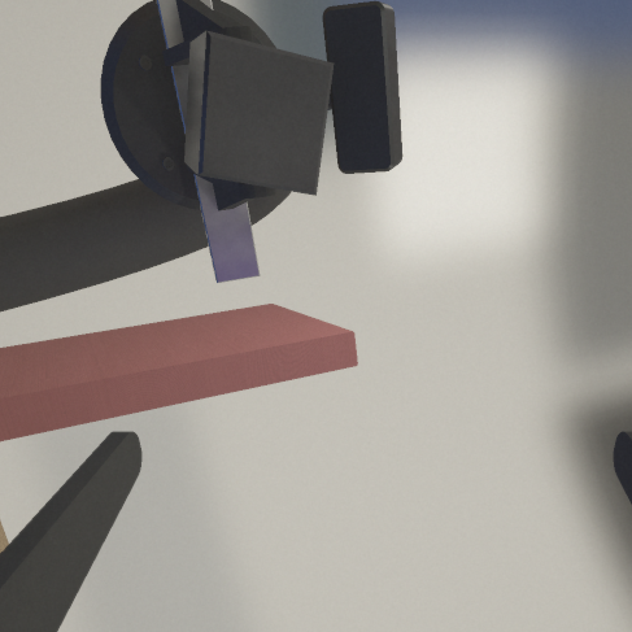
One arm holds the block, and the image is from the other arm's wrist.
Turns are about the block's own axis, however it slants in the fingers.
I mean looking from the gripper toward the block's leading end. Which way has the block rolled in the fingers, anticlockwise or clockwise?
Anticlockwise
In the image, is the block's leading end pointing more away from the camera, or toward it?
Toward
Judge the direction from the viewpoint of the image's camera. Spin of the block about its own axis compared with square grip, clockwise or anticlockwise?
Clockwise
